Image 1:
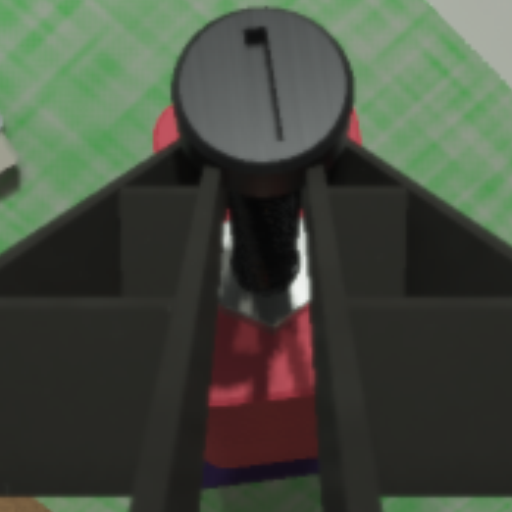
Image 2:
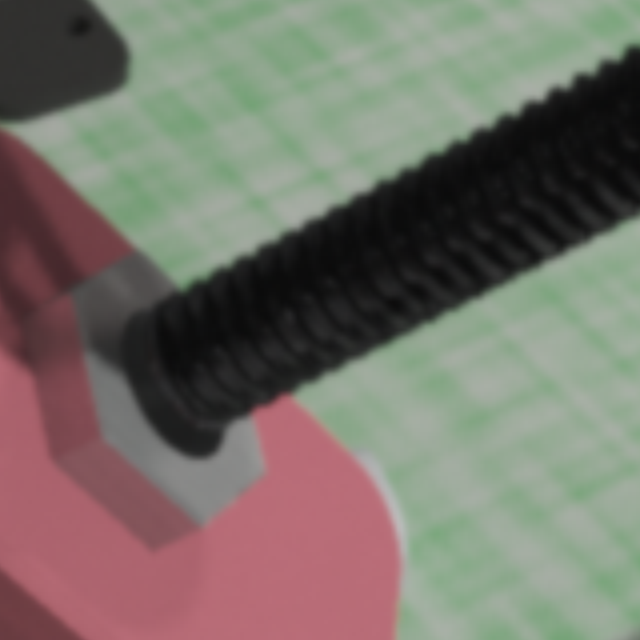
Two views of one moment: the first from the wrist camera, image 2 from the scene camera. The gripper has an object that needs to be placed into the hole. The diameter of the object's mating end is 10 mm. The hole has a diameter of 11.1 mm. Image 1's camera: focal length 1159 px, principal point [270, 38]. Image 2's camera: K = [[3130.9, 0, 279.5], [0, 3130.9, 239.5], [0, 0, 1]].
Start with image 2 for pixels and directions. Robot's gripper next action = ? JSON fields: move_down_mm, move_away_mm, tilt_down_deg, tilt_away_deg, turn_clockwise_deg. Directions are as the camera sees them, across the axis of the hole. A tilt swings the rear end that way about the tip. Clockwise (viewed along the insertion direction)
{"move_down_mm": 0.7, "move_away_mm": 0.3, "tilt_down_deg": 1, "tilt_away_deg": 0, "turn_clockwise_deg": 0}
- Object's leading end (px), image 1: [265, 262]
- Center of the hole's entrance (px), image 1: [265, 261]
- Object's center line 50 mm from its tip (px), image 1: [263, 138]
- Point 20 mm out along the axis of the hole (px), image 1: [267, 219]
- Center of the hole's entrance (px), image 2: [174, 383]
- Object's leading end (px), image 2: [187, 366]
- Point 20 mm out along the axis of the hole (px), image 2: [414, 264]
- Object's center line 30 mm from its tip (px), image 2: [556, 172]
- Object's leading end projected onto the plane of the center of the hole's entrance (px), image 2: [168, 375]
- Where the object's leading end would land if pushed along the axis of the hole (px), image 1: [265, 265]
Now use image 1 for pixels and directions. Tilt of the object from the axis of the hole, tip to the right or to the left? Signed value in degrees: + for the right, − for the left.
+0.8
